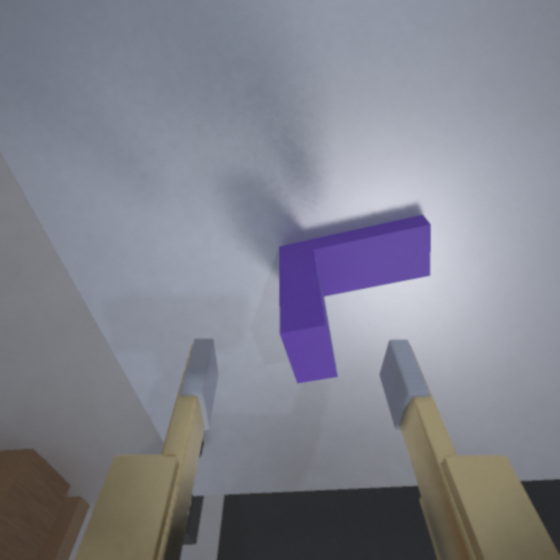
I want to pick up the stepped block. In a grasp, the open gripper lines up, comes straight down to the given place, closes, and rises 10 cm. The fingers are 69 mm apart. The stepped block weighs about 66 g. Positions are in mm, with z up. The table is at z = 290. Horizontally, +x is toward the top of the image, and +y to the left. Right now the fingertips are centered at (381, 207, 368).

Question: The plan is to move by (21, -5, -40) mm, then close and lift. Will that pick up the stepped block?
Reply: No.
